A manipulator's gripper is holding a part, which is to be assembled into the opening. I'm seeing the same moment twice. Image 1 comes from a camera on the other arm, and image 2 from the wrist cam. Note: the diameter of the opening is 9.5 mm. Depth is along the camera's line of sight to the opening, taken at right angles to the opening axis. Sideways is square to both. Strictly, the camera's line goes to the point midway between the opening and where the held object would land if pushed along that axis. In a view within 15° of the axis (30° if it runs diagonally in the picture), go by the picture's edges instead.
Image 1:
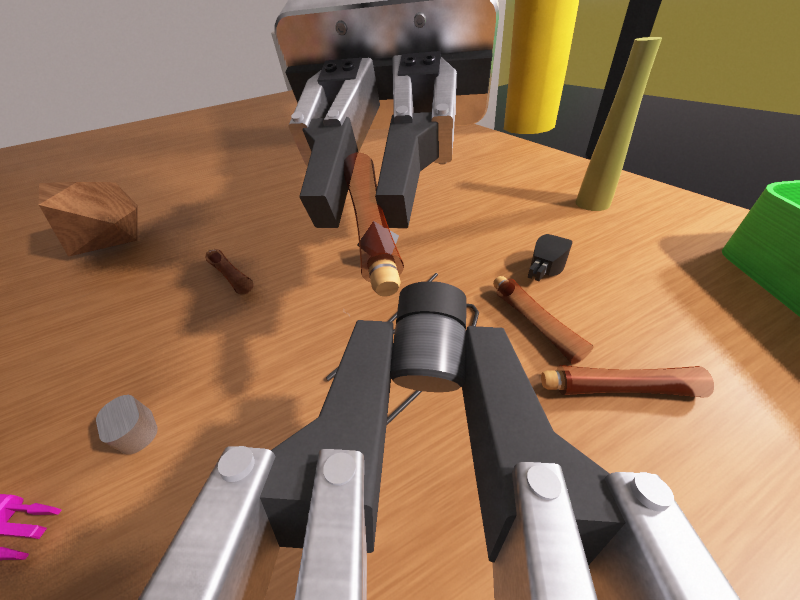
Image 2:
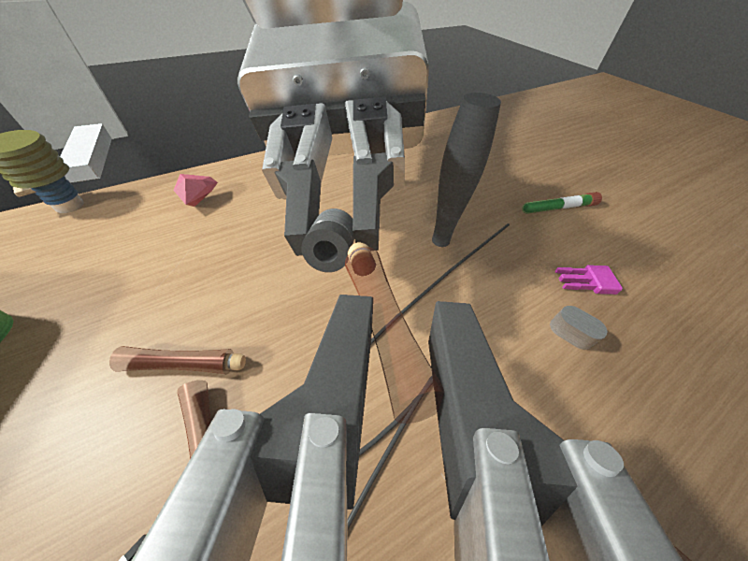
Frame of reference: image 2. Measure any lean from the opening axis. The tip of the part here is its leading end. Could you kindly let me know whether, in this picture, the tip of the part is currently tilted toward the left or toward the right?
The tip is tilted toward the left.
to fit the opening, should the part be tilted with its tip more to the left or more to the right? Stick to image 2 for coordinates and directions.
right
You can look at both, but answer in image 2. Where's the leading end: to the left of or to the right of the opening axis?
right
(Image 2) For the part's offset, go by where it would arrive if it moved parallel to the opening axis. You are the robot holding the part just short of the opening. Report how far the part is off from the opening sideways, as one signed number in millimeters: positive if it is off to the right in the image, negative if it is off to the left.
+11.4 mm
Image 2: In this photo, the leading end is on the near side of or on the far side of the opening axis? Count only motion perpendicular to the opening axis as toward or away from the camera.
near side
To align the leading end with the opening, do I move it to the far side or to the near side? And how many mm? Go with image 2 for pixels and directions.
far side, 6.1 mm
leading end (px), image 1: [387, 289]
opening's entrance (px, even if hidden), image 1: [432, 298]
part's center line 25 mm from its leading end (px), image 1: [373, 230]
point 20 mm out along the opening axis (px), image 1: [436, 242]
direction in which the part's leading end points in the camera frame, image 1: [0.21, 0.79, -0.58]
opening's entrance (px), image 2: [325, 251]
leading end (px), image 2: [358, 250]
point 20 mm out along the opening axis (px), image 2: [313, 279]
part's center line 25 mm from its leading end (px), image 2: [375, 293]
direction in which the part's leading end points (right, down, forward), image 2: [-0.26, -0.62, 0.74]
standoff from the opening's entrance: 1.3 mm
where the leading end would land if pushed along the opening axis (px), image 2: [358, 248]
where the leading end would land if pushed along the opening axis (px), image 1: [386, 293]
